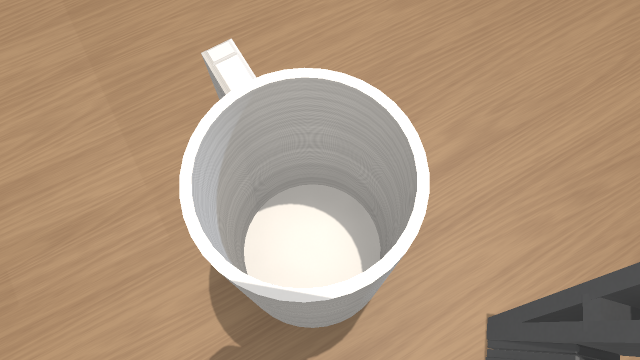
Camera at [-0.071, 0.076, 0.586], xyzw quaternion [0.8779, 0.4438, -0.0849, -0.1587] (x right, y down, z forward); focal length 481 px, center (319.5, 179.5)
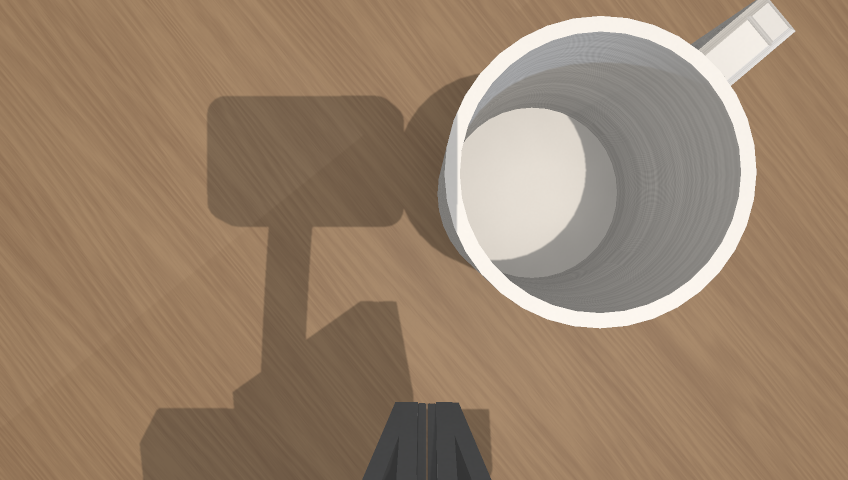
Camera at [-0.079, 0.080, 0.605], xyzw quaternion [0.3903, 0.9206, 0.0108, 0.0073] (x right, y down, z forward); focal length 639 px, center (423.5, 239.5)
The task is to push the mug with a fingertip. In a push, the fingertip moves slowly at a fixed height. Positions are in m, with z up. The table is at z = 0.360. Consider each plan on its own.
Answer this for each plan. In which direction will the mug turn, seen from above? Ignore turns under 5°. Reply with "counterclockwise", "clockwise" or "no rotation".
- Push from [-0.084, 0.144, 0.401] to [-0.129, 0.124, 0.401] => counterclockwise
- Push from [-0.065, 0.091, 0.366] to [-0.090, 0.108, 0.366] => counterclockwise
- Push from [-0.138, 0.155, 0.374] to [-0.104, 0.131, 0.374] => clockwise
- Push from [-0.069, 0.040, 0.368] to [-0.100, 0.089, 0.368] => counterclockwise
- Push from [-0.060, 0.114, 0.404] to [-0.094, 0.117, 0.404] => counterclockwise
